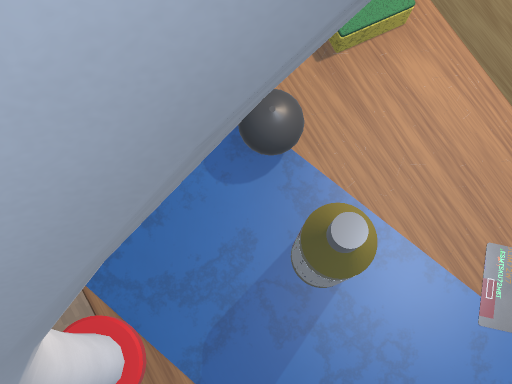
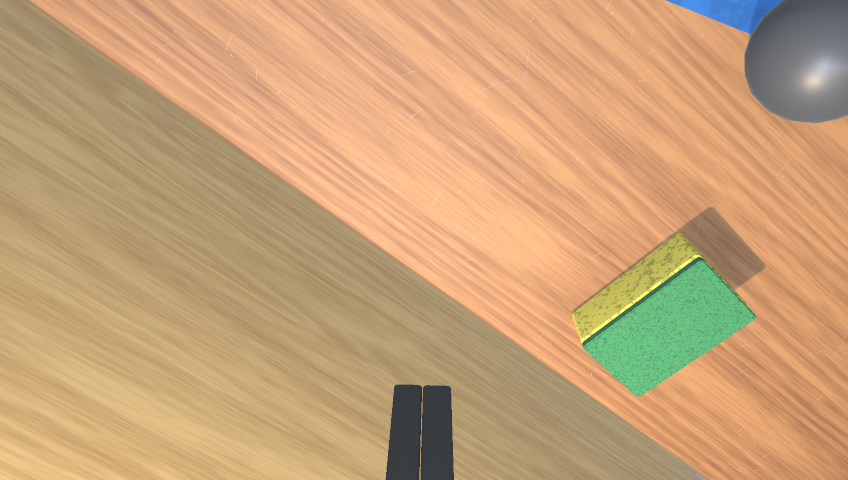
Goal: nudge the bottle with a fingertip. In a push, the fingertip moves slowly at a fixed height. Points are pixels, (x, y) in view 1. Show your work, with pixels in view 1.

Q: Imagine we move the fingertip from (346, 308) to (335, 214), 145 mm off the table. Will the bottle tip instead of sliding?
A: Center of mass: (330, 247)
The push is 145 mm up, and the edge of the base is 32 mm past the center of mass.
Tipping takes table friction over about 0.2, and most tables have more.
Answer: Yes.
